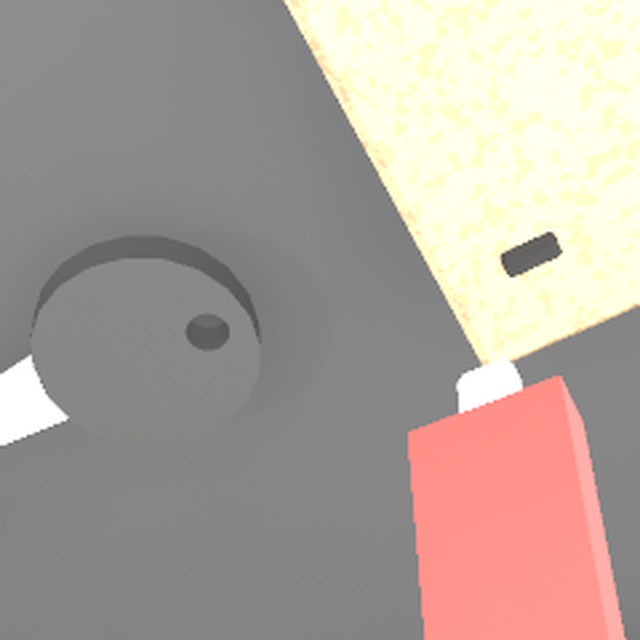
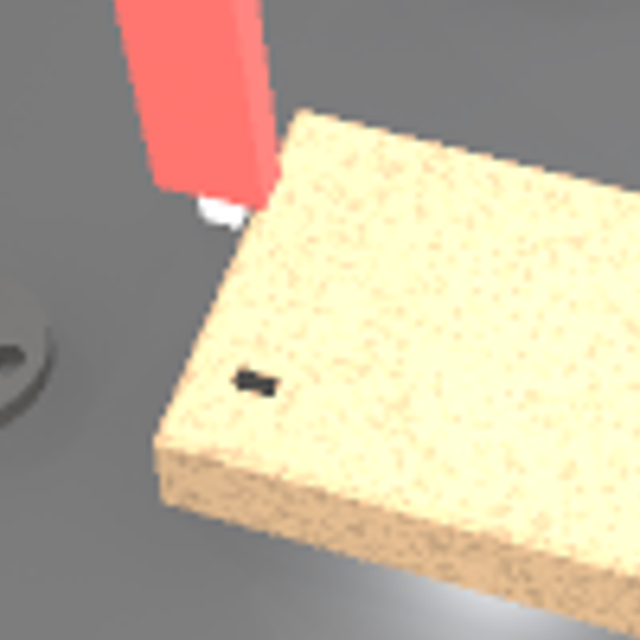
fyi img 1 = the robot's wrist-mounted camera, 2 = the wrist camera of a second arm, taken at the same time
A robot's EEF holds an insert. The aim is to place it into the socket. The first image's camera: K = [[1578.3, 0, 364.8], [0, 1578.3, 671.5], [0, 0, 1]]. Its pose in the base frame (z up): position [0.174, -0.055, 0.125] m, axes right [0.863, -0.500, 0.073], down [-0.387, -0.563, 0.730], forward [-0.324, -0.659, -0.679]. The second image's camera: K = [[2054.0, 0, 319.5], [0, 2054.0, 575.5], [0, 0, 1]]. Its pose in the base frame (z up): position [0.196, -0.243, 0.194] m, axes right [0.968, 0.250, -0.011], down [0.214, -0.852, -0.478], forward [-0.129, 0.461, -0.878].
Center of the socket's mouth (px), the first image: (530, 254)
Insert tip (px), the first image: (488, 374)
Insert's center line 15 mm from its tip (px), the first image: (508, 522)
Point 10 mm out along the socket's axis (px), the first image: (549, 326)
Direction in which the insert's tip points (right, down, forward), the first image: [-0.04, -0.77, 0.64]
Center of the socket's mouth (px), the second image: (256, 382)
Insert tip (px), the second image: (225, 217)
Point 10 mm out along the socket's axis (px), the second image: (252, 327)
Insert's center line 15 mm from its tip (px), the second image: (207, 116)
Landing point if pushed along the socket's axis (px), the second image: (234, 333)
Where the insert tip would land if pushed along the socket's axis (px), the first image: (457, 226)
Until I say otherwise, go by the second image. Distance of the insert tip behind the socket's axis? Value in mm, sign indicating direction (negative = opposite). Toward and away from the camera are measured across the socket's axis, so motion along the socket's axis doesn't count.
7
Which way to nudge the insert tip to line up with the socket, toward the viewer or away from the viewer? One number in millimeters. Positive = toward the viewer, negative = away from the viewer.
7
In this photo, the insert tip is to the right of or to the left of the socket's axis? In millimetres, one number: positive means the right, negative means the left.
-2
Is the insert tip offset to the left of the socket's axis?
Yes
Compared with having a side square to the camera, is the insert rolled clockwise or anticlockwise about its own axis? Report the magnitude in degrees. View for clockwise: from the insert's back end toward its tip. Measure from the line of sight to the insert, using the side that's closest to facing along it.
Unclear from this view: somewhere between 40 degrees clockwise and 4 degrees anticlockwise. I'd look again from closer, or from another side.
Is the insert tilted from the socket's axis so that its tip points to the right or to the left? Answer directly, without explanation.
Right
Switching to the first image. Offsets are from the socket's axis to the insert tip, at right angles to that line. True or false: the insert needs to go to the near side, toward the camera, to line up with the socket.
False
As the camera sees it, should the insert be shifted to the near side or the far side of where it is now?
the far side
